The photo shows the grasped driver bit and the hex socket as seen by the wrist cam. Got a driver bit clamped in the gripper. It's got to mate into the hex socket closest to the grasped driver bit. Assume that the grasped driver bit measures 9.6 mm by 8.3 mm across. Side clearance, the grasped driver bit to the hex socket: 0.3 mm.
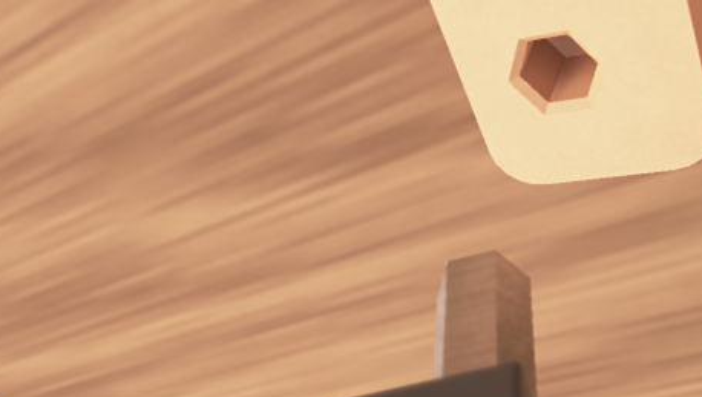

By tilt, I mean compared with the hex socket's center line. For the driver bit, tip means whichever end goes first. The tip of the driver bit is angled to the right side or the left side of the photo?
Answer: It is angled to the left side.

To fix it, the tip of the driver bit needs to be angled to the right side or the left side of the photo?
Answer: It needs to be angled to the right side.

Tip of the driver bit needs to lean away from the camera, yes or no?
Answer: No

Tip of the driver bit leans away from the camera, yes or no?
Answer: Yes

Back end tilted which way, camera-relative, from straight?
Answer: Toward the camera.

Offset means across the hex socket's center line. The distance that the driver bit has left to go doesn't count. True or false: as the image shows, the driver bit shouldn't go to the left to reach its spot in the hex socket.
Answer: False

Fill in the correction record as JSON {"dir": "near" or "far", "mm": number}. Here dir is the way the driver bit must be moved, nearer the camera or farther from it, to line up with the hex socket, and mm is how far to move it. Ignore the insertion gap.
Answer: {"dir": "far", "mm": 1.3}
